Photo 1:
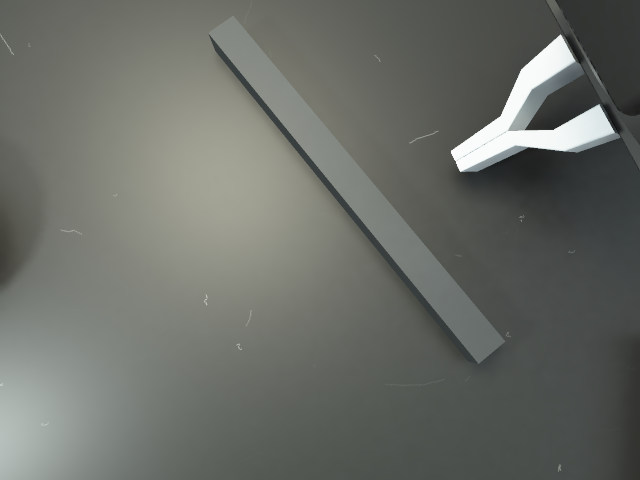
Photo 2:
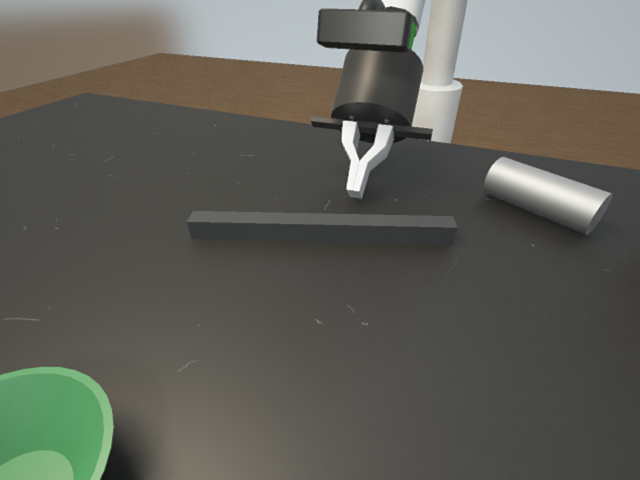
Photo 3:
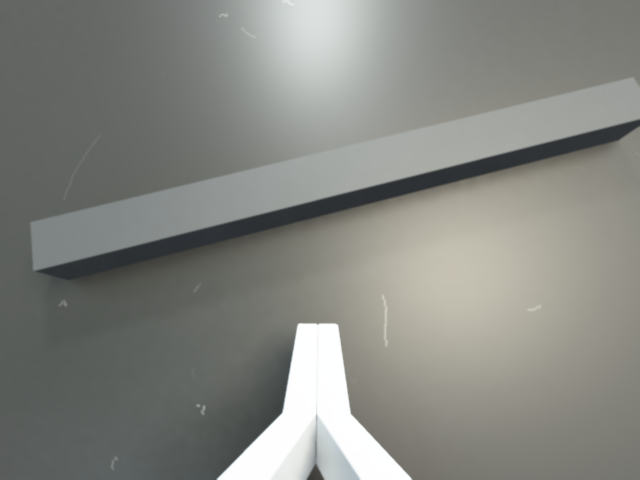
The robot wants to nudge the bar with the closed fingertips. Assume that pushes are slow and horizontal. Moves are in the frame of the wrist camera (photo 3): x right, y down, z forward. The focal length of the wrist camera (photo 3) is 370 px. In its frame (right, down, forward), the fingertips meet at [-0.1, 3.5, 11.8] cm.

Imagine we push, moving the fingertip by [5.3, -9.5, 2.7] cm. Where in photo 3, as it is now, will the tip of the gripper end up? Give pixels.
[453, 89]

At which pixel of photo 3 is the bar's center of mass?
[356, 176]

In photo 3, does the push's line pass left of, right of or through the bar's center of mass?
Right of it

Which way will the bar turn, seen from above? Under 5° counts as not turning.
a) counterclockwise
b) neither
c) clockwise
a
